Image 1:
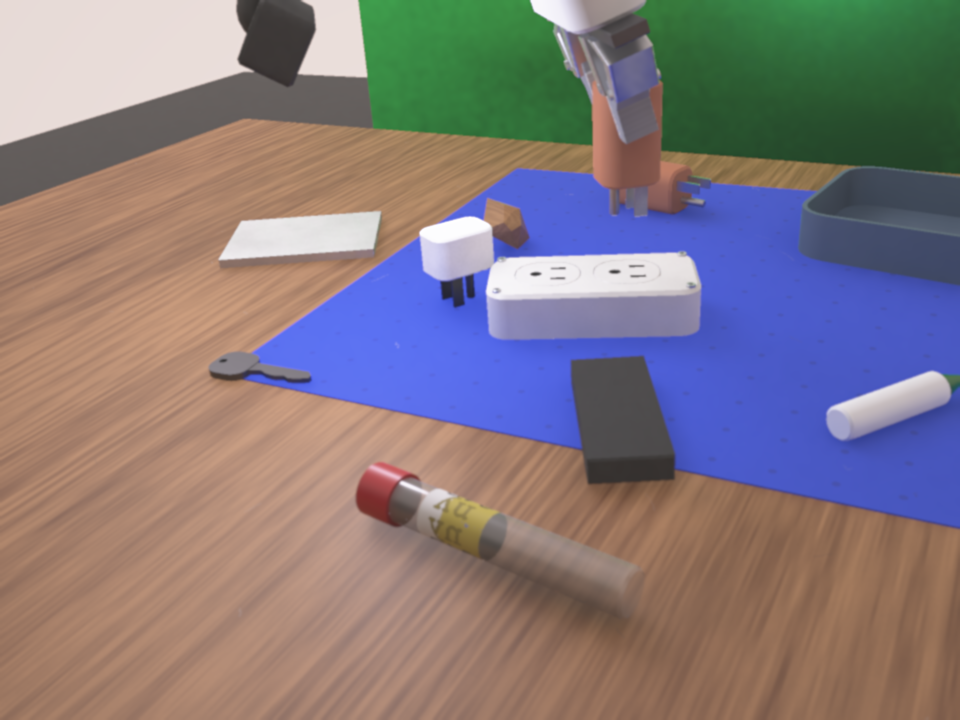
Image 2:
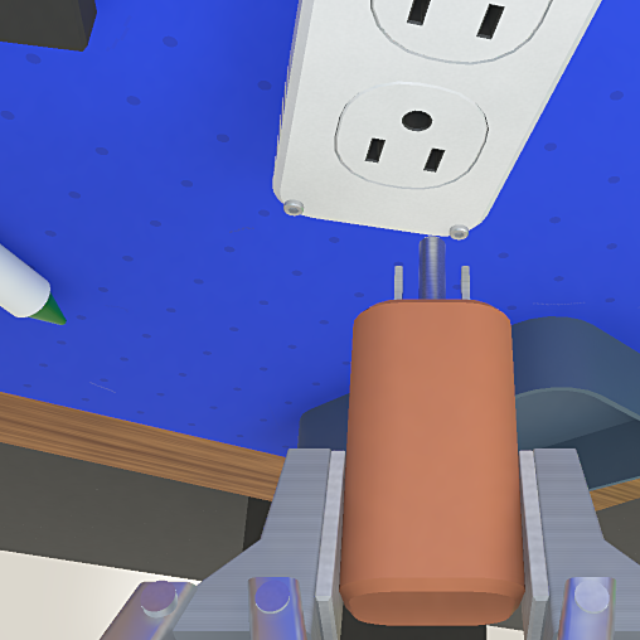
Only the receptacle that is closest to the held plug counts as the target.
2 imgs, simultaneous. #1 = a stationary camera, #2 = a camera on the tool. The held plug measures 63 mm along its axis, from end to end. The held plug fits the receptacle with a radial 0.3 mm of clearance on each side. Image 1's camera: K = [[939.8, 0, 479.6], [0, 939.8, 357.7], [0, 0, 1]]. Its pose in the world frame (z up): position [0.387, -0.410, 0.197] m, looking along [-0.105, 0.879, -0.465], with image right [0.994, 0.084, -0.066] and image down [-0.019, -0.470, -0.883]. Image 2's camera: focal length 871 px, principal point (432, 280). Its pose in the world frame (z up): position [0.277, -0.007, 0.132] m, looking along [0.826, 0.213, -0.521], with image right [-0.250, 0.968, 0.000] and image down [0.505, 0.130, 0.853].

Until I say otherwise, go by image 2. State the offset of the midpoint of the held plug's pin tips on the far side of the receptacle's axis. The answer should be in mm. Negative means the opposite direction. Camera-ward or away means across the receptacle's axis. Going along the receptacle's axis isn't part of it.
0.8

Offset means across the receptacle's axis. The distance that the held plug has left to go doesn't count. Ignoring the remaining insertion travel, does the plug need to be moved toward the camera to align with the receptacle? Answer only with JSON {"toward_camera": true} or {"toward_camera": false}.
{"toward_camera": true}

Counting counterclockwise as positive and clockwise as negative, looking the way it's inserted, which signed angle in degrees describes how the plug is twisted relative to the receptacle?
14°

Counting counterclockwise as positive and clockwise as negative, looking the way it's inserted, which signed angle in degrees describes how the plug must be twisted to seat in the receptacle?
-14°
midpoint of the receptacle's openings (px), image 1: (626, 271)
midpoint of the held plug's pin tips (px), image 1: (626, 212)
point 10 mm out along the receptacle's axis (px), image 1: (626, 252)
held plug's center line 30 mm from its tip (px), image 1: (626, 151)
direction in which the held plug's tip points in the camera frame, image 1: [0.07, 0.88, 0.47]
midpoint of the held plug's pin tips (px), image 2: (432, 259)
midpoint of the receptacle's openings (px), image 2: (410, 139)
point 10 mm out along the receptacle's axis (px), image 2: (409, 178)
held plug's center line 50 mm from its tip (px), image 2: (432, 523)
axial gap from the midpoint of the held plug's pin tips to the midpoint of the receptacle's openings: 28.6 mm
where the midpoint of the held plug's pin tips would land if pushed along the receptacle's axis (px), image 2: (432, 142)
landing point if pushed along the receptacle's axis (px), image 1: (625, 267)
